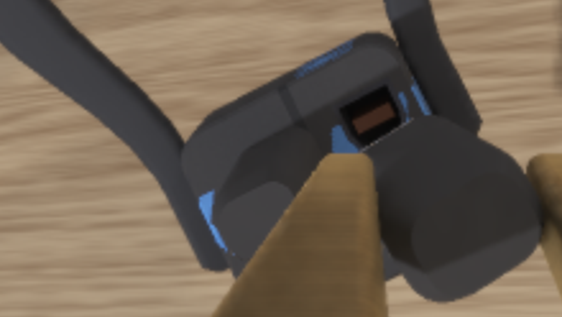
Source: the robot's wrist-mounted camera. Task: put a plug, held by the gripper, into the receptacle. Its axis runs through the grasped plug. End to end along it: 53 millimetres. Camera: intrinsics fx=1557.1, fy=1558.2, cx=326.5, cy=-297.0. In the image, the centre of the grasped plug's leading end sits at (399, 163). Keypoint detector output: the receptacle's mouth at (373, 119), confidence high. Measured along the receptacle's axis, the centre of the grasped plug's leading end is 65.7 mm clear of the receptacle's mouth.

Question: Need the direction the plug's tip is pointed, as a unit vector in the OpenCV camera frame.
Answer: [-0.08, 0.18, 0.98]

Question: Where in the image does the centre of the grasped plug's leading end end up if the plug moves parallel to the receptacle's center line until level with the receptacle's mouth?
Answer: (394, 94)

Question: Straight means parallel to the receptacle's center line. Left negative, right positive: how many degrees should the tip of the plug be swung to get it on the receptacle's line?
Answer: 6°

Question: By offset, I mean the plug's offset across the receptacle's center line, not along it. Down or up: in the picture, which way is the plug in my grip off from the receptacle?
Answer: up

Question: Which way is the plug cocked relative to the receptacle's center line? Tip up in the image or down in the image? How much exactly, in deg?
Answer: 3° down

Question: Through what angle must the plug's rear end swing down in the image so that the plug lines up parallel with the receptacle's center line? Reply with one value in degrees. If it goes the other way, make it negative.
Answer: 3
